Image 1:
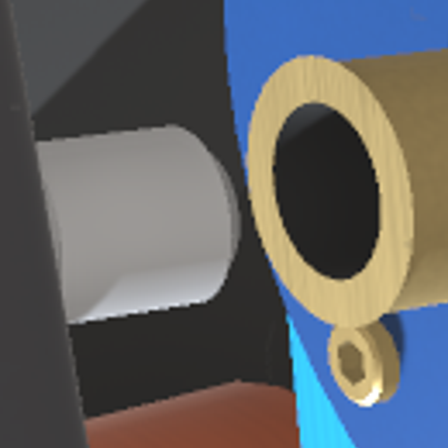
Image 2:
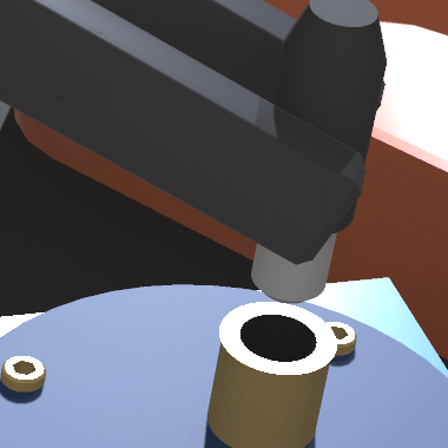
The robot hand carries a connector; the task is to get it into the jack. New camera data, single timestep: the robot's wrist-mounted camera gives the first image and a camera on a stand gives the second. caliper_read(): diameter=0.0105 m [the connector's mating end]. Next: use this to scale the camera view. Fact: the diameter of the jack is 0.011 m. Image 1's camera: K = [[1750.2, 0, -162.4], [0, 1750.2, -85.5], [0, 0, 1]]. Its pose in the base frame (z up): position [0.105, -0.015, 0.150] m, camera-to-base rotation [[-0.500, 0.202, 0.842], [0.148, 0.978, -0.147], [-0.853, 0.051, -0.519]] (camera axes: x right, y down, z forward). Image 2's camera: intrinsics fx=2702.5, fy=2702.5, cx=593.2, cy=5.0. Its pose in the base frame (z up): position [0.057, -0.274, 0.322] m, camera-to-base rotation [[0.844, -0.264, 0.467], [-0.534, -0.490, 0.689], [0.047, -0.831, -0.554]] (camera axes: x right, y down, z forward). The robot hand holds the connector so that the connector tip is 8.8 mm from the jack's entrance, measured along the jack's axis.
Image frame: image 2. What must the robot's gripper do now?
It's lined up and straight, so guide it straight in.
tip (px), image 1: (205, 210)
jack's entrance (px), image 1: (324, 190)
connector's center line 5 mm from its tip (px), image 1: (132, 220)
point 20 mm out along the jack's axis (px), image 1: (36, 232)
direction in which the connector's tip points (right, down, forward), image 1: [0.94, -0.06, 0.35]
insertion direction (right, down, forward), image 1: [0.93, -0.07, 0.35]
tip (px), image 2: (286, 287)
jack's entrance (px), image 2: (278, 338)
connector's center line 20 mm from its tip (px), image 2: (310, 170)
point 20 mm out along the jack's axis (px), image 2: (301, 222)
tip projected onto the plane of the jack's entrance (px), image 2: (276, 337)
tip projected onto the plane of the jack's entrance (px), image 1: (327, 192)

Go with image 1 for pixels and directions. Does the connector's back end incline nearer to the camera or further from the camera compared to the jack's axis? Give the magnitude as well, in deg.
0°
